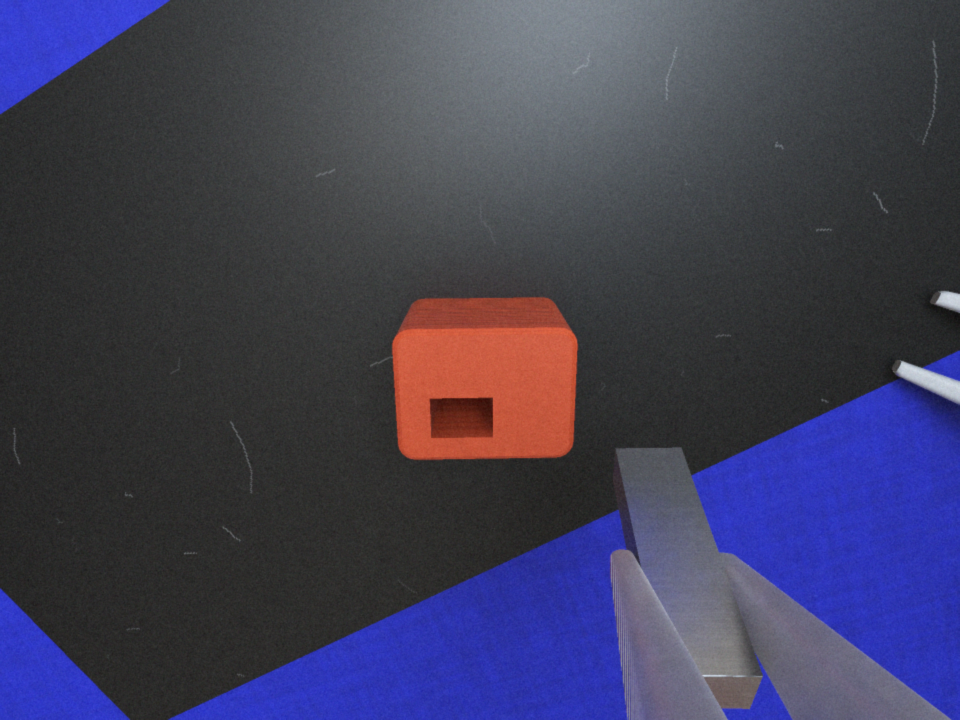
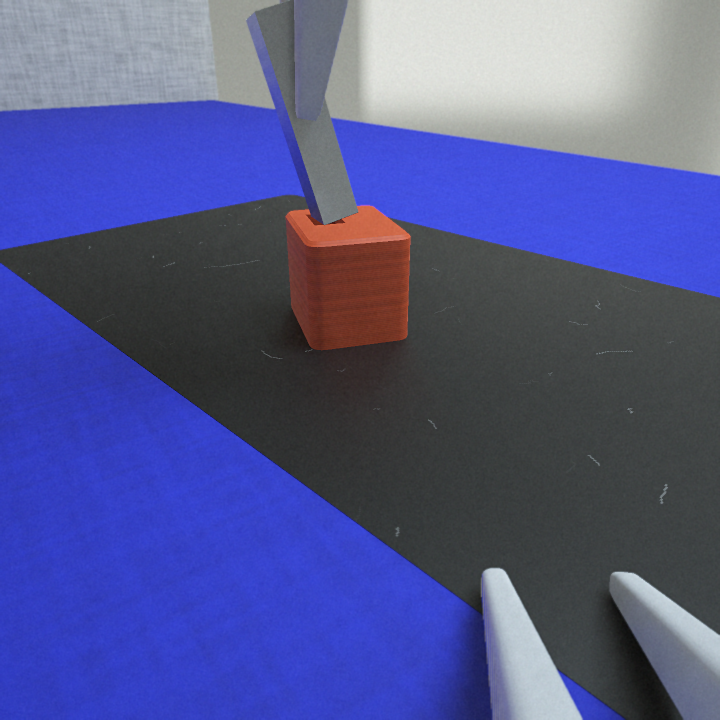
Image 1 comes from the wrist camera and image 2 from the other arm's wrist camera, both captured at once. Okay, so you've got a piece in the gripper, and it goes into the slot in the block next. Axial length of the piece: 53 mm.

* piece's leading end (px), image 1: (646, 463)
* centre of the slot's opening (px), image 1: (461, 418)
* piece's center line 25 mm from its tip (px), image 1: (669, 549)
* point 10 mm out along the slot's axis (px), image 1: (460, 434)
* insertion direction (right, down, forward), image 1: [-0.02, -0.30, 0.95]
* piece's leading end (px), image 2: (334, 214)
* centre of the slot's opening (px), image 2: (325, 218)
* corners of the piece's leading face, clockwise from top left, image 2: (311, 216), (343, 204), (358, 212), (324, 225)
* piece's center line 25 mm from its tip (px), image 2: (306, 125)
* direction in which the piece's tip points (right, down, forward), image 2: [0.28, 0.85, 0.45]
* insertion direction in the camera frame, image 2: [0.01, 0.89, 0.46]
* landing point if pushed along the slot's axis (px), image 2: (335, 256)
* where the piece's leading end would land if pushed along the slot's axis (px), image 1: (632, 440)
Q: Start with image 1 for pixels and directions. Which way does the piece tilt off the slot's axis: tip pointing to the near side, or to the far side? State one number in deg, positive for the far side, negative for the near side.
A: -14
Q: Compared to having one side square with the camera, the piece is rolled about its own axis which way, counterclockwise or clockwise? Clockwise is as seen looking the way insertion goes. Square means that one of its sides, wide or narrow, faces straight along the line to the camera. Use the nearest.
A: clockwise
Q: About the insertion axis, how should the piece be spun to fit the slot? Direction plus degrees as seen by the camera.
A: CW 3°
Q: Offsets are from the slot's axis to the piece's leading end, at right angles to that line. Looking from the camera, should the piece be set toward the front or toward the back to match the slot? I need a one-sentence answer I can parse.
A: It should be set toward the front.
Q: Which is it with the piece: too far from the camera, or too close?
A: Too far from the camera, 19.2 mm.
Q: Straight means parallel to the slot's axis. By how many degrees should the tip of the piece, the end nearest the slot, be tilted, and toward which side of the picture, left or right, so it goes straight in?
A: 8° to the left
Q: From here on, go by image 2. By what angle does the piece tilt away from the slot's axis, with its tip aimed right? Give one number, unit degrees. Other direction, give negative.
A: 16
